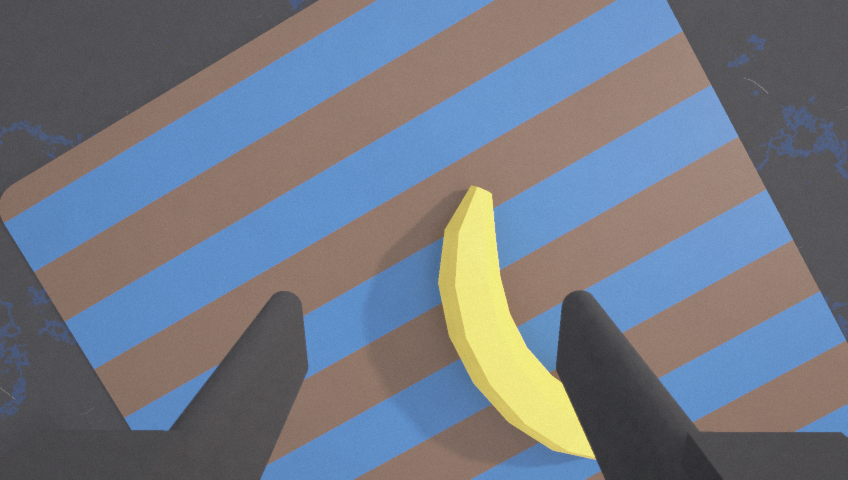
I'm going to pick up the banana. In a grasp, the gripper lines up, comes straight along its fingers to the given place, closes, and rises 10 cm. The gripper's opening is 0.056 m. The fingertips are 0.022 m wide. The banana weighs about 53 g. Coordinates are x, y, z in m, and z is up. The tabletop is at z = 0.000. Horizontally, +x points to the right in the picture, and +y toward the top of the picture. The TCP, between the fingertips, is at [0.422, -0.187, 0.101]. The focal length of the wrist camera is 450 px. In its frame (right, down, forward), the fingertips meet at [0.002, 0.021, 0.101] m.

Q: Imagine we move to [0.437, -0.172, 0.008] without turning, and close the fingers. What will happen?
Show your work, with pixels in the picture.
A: Open fingertips: [399, 241] and [530, 240]
Their height above the table: 0.008 m
Way in: clear.
The fingers overlap it by 0.019 m from their tips.
Width at the pads: 0.024 m
Once gripped, the pads press on it about 5° from head-on.
Weight: about 53 g
Center of mass: [516, 353]
The pads can hold that.
Answer: It's held firmly, and lifts cleanly.
